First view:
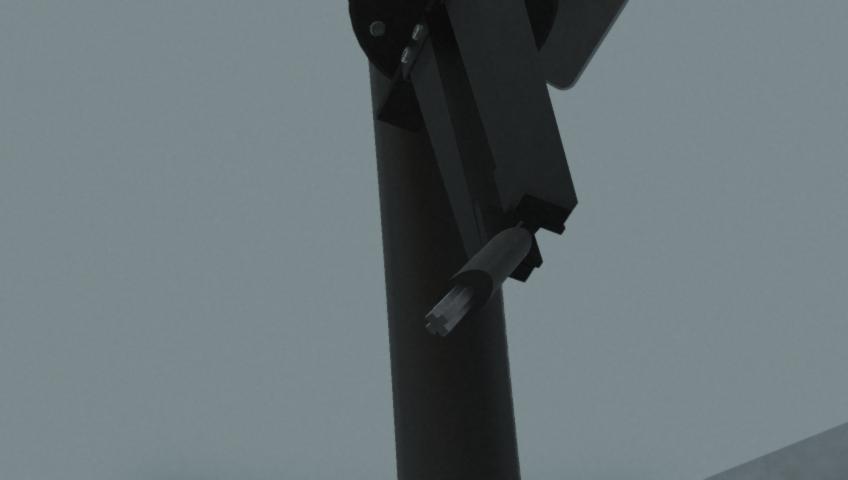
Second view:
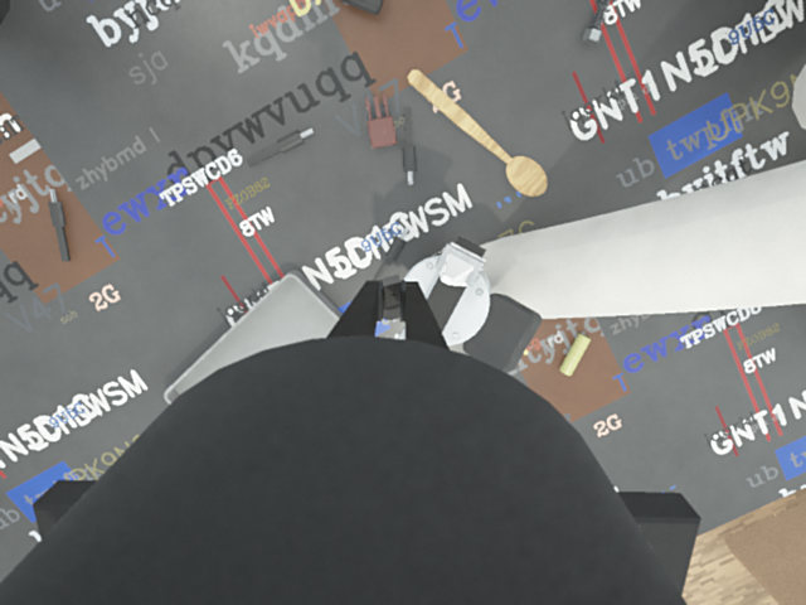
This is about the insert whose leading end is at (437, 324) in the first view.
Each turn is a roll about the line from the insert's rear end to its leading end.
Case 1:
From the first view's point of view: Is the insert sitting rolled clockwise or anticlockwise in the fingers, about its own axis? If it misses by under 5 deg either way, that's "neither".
clockwise
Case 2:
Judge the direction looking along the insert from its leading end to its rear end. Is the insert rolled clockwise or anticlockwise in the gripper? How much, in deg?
17 deg clockwise
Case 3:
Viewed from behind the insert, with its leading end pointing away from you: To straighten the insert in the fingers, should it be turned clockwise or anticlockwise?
clockwise
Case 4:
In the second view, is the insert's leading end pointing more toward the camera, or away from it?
away
